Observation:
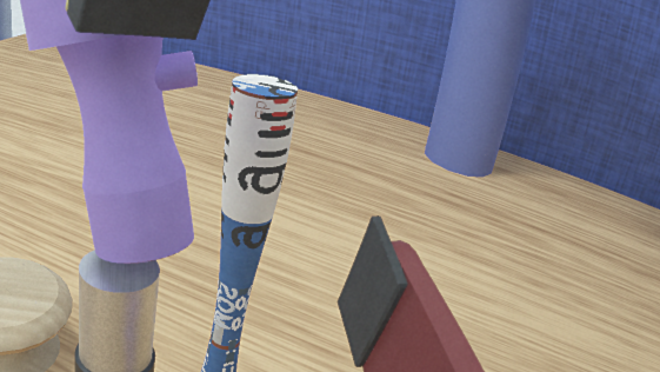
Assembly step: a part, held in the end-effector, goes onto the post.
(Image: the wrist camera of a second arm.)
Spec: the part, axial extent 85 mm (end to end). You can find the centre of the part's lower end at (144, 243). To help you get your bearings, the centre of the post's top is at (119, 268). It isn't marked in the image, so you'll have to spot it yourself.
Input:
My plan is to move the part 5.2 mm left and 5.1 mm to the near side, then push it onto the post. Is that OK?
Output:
No. Tilt the part's tail end 12° right and 12° to the near side, pivoting on its lower end. Then make that move, and slide it straight on.

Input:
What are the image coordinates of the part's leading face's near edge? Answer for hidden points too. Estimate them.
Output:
(142, 263)

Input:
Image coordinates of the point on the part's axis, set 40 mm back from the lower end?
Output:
(114, 63)

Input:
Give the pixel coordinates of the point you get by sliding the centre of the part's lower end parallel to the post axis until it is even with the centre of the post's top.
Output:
(143, 256)

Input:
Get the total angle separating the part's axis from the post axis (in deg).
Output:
17°
